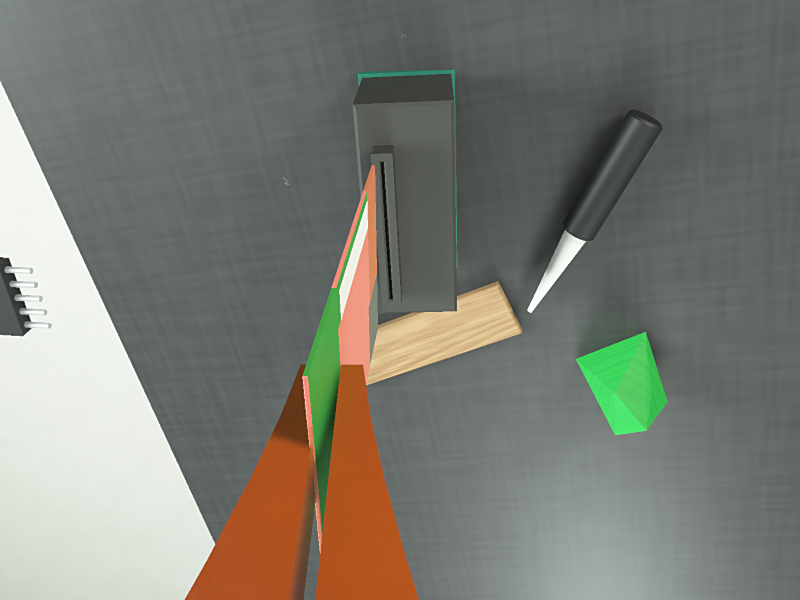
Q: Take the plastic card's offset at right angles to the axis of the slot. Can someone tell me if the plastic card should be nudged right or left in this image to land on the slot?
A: It should be nudged right.
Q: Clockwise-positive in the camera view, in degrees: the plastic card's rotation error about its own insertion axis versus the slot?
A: 4°
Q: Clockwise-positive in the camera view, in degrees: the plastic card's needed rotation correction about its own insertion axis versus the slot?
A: -4°
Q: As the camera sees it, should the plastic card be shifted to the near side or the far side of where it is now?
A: the far side
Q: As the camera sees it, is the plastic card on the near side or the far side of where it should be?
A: the near side
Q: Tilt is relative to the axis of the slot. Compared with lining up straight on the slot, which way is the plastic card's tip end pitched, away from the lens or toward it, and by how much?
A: Toward the lens, 5°
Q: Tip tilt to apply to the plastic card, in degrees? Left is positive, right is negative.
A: +3°
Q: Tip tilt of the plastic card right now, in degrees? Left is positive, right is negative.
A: -3°
